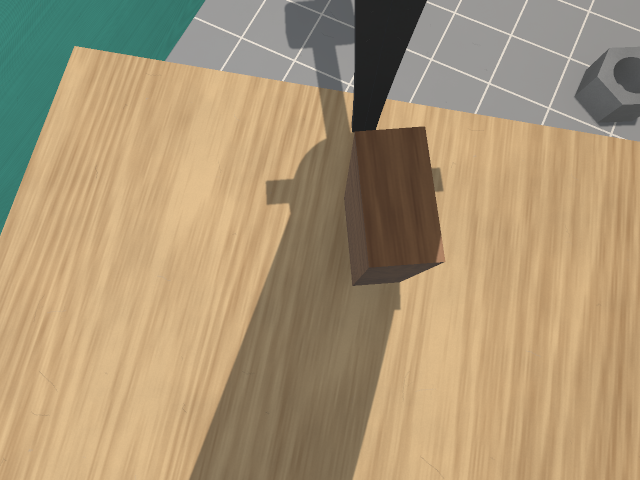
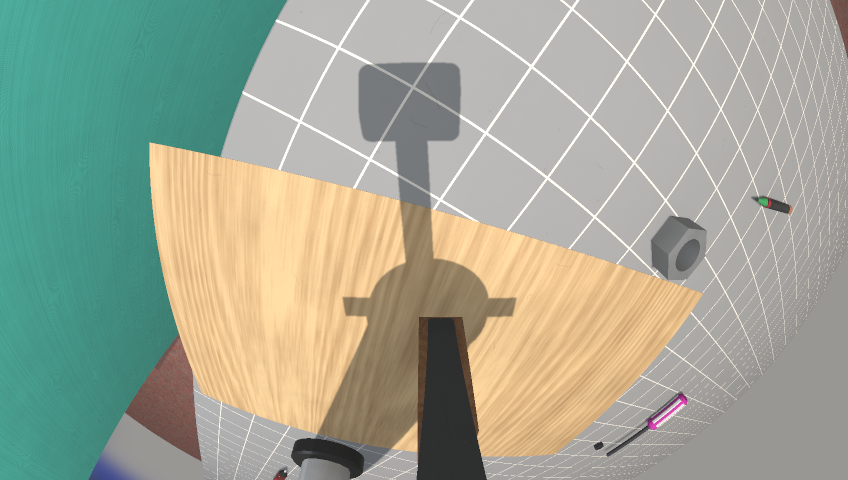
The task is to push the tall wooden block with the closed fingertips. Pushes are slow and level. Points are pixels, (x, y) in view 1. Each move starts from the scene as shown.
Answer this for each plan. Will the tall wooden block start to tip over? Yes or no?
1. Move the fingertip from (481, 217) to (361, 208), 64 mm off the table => Yes
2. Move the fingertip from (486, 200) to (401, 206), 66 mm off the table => Yes
